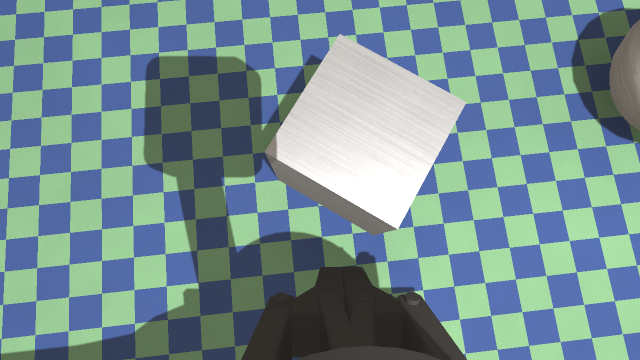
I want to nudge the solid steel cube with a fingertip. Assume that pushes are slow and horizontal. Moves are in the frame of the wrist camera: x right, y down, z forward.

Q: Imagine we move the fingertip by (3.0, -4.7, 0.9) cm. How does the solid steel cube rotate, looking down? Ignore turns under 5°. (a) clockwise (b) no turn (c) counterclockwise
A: c
